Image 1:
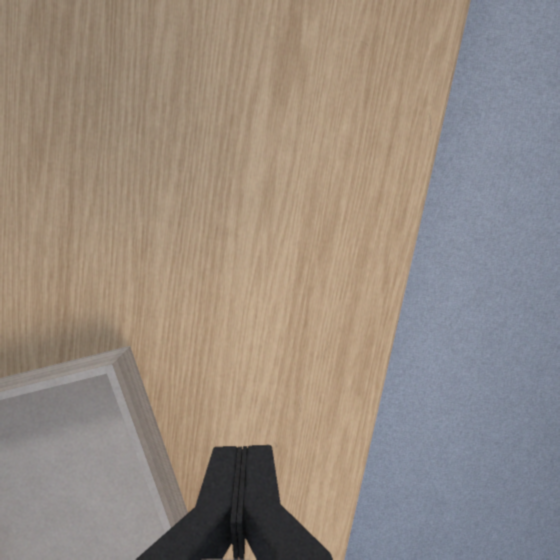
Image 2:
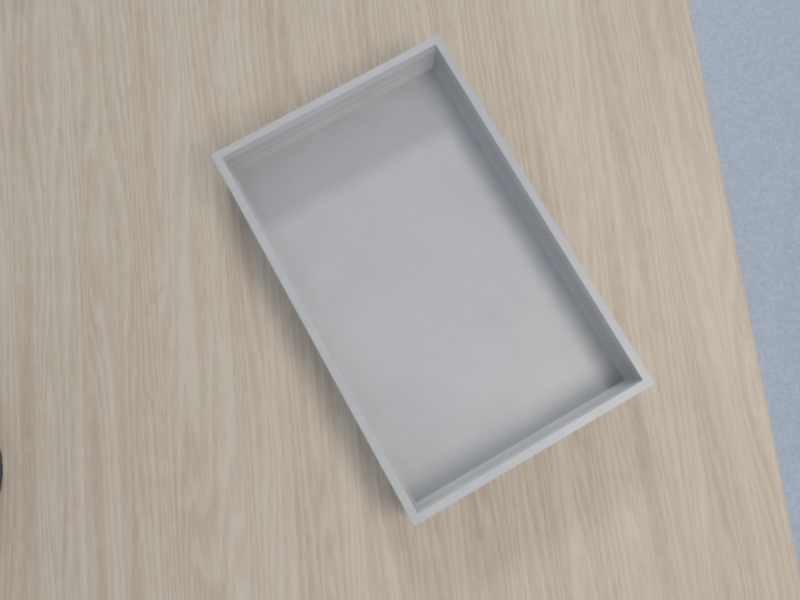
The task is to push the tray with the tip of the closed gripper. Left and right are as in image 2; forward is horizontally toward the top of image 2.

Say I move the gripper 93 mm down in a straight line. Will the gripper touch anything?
No.
